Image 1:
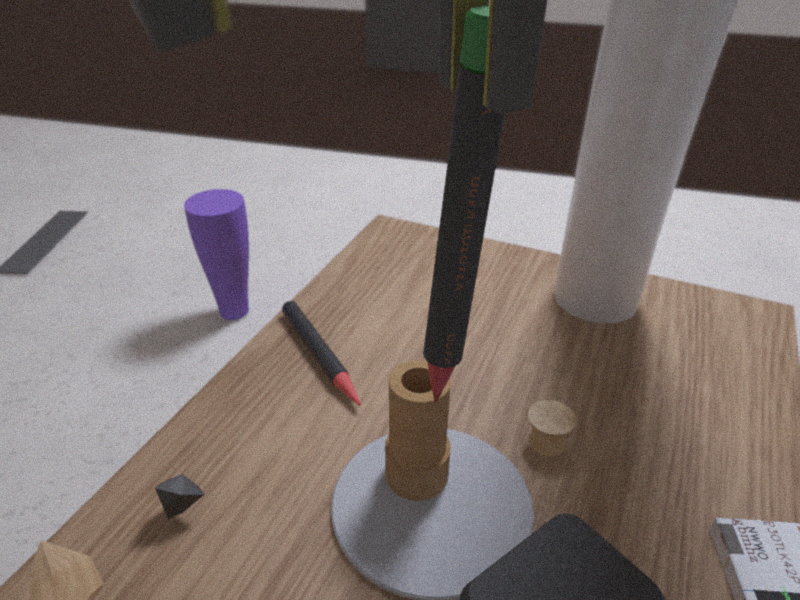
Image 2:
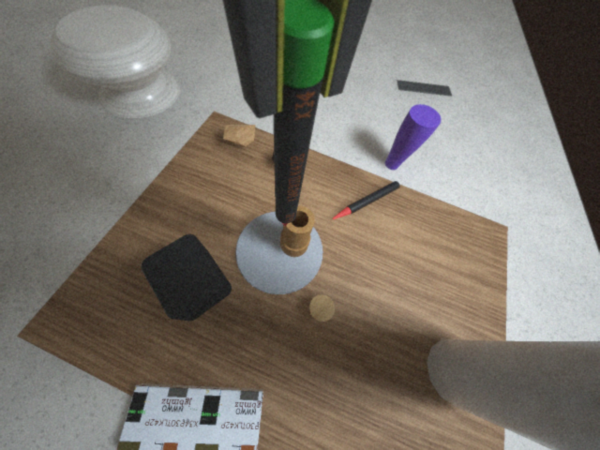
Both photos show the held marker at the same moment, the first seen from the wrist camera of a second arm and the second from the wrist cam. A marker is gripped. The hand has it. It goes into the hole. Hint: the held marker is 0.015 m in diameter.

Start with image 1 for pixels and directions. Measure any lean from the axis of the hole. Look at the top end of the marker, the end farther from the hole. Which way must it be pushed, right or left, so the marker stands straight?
Left
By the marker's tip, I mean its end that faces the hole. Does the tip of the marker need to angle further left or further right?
Further right
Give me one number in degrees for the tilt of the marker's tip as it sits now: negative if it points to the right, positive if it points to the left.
+4°
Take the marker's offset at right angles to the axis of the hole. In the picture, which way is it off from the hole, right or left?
right
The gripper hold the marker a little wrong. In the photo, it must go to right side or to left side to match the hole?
Left side
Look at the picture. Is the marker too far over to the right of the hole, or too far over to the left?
right
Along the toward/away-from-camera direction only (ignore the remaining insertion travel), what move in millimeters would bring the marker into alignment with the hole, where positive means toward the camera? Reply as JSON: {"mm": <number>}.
{"mm": -12}
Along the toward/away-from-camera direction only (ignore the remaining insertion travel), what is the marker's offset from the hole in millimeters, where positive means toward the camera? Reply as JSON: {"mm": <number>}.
{"mm": 12}
